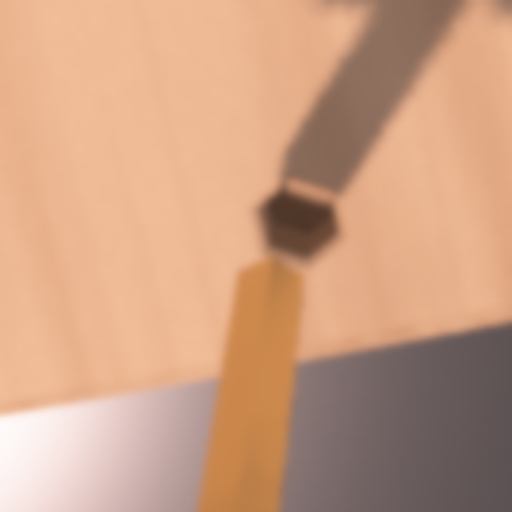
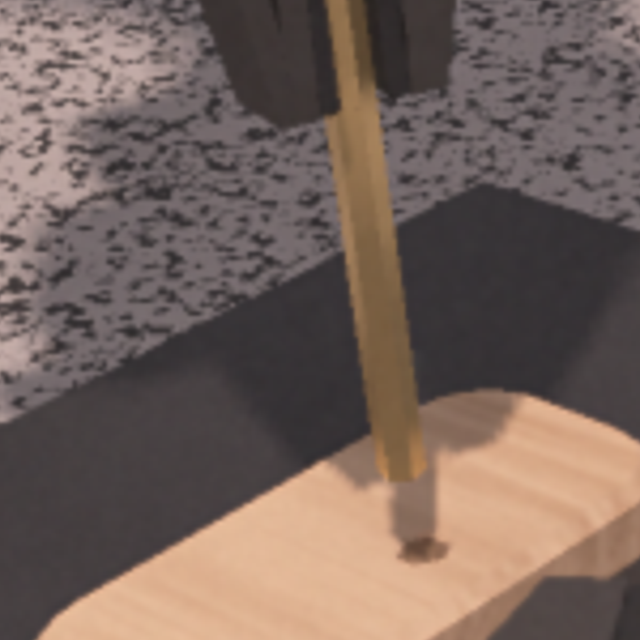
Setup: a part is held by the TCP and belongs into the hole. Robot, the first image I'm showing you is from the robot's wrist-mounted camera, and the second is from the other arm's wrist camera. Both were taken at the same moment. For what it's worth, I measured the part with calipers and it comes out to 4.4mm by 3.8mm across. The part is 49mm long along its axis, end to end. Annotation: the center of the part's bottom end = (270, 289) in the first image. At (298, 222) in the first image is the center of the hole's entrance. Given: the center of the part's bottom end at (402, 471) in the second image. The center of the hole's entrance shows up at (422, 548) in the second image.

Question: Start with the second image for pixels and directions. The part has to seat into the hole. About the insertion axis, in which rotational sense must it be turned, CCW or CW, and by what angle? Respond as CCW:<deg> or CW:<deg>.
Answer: CCW:16

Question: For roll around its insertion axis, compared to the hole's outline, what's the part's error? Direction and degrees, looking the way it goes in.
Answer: Clockwise 16°

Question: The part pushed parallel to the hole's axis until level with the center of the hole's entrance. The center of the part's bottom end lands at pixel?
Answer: (416, 557)

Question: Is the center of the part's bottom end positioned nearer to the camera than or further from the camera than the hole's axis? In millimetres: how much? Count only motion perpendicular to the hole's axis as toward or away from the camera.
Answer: Nearer, 1 mm

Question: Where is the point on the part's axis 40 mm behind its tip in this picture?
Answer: (344, 62)

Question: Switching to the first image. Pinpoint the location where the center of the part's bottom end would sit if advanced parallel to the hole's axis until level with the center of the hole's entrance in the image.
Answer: (277, 236)

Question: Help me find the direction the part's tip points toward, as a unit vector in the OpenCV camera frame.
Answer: [0.10, -0.51, 0.86]

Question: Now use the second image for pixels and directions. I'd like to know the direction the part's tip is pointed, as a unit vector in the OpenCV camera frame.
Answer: [0.03, 0.79, 0.61]

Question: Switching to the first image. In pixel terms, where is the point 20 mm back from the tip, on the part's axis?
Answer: (247, 453)

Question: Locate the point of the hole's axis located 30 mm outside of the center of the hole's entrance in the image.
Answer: (277, 420)

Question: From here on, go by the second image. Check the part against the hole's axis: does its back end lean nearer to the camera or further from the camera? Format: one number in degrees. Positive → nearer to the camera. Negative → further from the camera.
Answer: +4

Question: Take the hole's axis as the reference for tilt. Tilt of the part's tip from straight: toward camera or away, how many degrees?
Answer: Away, 4°

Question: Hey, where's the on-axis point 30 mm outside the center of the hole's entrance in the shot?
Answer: (376, 255)

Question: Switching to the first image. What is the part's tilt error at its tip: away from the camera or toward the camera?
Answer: The tip is off by 4° toward the camera.

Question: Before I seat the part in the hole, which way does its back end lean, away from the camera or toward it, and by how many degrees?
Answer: Away from the camera, by 4 degrees.

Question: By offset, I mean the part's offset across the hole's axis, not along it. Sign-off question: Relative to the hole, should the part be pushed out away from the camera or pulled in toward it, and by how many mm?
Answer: In toward the camera, 1 mm

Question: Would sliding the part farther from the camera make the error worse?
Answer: Yes
